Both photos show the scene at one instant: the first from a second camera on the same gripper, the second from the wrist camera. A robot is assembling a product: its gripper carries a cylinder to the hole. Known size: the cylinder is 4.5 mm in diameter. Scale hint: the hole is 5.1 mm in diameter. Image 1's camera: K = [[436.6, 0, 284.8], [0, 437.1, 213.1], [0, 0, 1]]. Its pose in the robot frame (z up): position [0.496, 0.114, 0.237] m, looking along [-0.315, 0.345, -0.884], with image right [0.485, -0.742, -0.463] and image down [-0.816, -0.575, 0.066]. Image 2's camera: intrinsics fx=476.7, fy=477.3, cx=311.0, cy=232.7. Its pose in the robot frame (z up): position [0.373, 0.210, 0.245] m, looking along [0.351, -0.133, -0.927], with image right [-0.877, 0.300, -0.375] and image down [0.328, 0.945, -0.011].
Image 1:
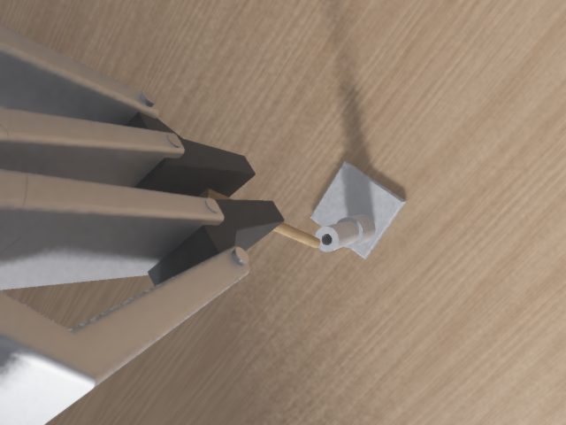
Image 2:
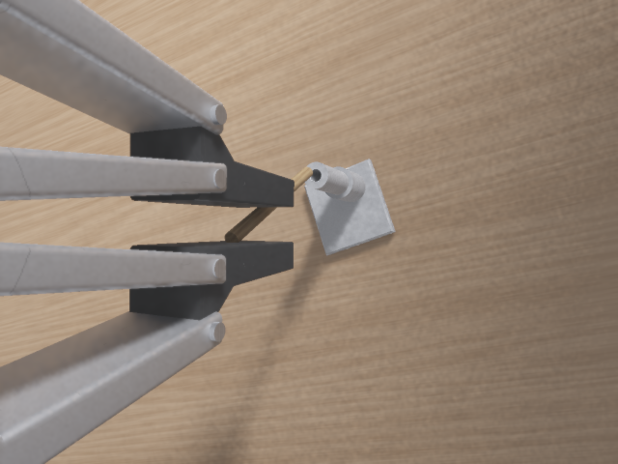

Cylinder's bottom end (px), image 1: [316, 243]
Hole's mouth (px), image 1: [326, 239]
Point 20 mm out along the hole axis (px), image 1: [307, 245]
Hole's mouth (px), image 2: [315, 175]
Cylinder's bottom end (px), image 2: [307, 172]
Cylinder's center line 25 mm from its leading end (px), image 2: [282, 194]
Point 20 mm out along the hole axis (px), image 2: [296, 169]
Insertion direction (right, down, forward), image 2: [0.38, 0.01, 0.93]
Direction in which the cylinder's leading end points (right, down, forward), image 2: [0.36, -0.43, 0.83]
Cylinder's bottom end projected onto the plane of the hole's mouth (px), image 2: [316, 175]
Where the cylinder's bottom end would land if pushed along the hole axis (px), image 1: [325, 240]
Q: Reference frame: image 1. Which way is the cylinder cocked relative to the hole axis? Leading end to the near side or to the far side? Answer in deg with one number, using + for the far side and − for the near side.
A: -7
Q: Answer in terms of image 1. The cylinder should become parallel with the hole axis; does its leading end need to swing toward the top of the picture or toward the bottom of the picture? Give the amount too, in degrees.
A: 25° up
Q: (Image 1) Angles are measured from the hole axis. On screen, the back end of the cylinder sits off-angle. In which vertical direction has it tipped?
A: Up
